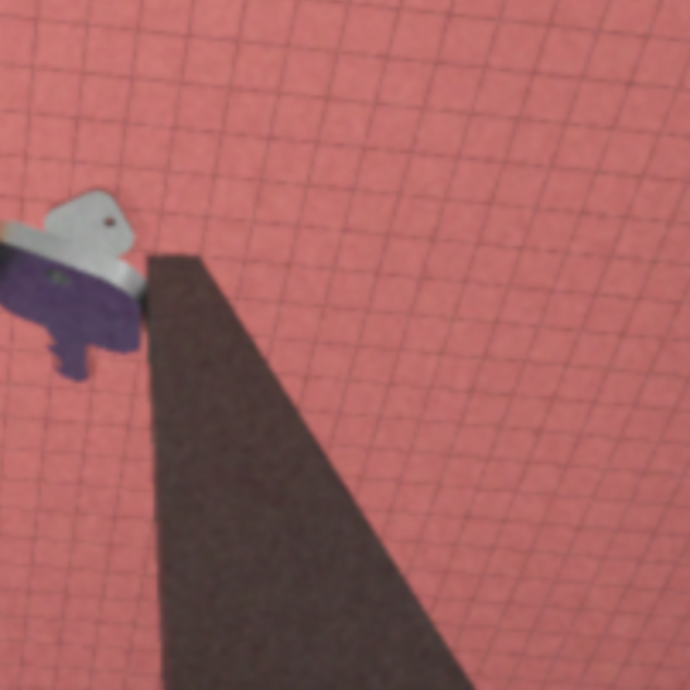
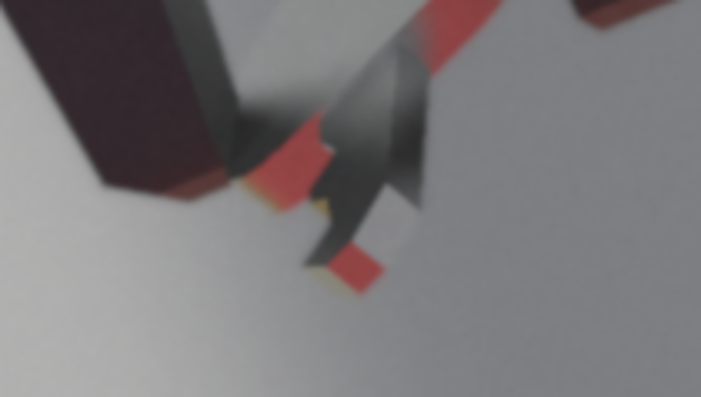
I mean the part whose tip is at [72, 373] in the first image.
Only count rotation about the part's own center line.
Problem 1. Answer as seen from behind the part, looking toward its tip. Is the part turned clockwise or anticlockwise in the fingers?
clockwise
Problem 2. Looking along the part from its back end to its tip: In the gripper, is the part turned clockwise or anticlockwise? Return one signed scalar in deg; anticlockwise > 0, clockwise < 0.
-22
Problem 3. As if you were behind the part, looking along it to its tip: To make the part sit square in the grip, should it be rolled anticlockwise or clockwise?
anticlockwise
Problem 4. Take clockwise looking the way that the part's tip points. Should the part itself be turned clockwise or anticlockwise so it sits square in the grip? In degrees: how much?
22° anticlockwise
